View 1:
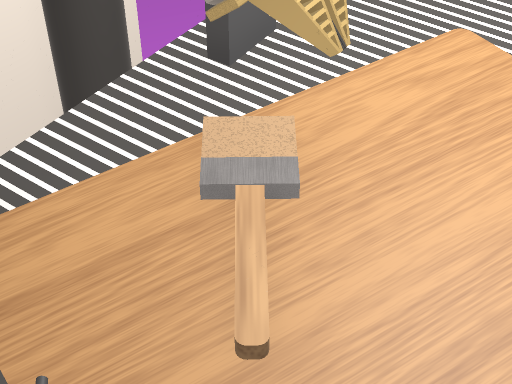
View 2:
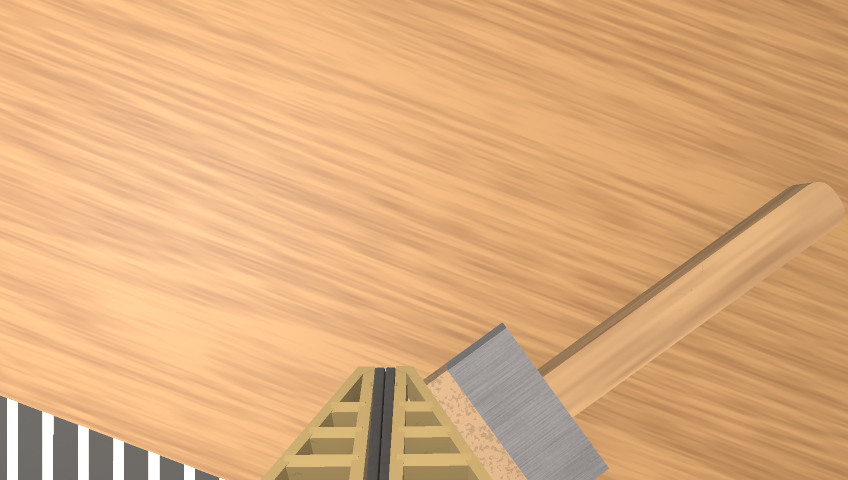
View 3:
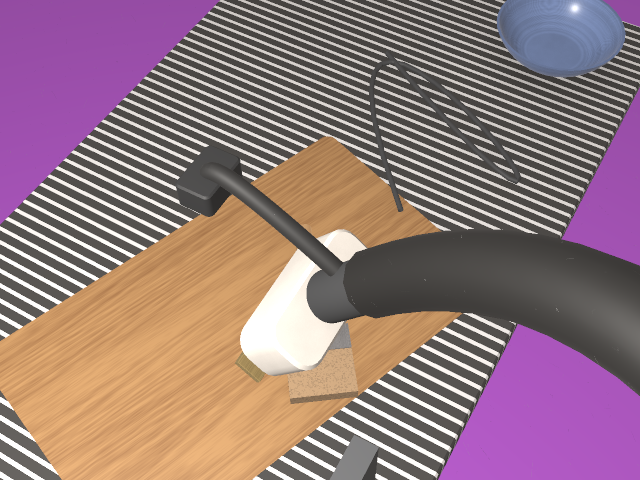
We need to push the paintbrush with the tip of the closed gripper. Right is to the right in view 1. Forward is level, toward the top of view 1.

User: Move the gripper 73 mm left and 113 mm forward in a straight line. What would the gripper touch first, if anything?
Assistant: The tall block
